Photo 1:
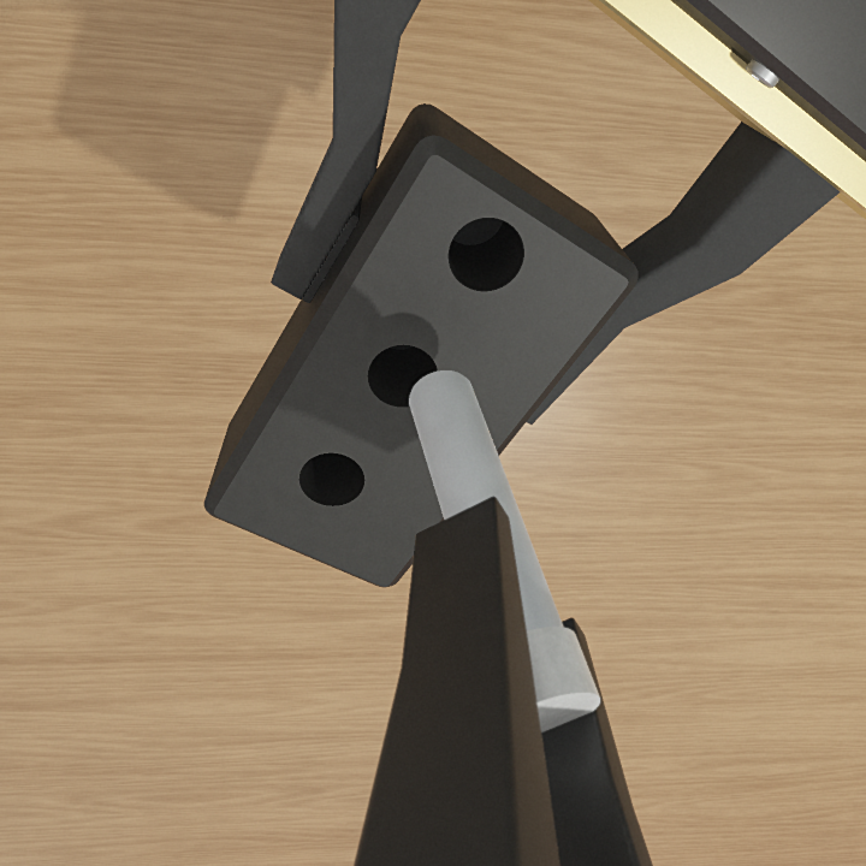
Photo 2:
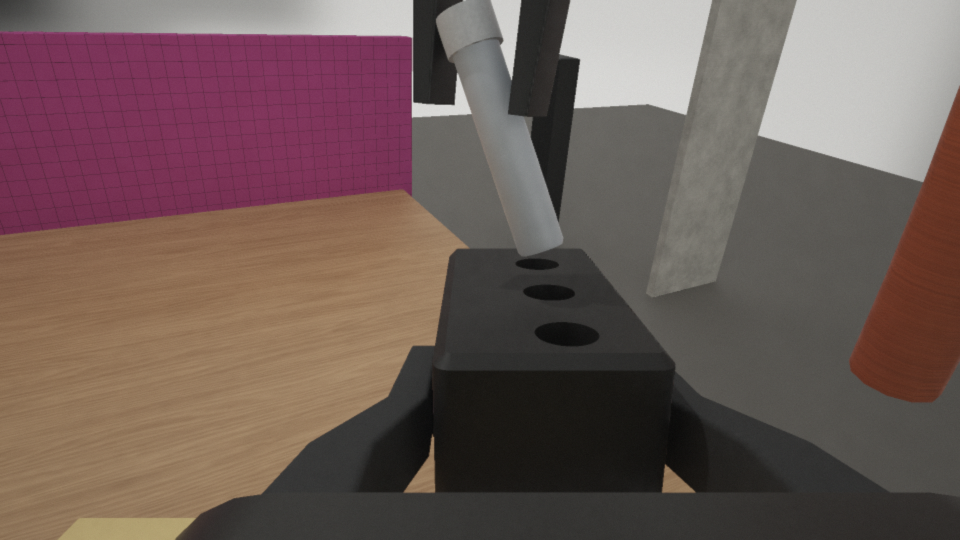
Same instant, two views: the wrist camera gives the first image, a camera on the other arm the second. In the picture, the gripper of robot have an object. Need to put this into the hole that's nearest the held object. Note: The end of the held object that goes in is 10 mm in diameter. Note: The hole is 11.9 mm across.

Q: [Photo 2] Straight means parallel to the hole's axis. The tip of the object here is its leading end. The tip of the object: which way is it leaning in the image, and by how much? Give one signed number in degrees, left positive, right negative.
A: -20°
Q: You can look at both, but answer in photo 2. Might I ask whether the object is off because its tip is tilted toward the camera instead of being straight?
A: Yes
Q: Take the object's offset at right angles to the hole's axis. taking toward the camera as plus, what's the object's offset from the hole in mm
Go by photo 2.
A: +6 mm
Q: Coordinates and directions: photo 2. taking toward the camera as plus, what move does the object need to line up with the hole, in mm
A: -6 mm
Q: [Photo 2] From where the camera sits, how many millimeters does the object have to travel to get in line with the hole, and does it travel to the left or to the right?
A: 2 mm, to the right
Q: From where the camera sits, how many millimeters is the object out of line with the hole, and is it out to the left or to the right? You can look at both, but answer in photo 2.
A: 2 mm, to the left
